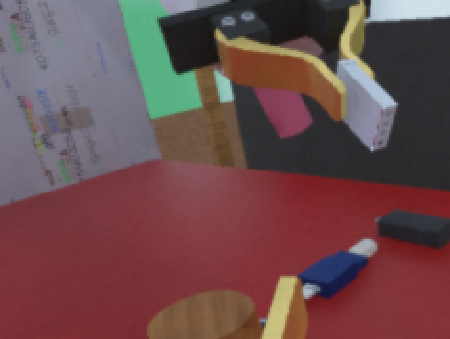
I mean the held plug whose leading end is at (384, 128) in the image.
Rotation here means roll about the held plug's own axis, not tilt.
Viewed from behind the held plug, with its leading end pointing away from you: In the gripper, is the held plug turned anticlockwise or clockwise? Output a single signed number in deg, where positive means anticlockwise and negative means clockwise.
11
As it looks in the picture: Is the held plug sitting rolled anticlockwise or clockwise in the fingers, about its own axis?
Clockwise
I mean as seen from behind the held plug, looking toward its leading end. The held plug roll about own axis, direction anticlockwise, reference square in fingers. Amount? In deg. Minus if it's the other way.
11
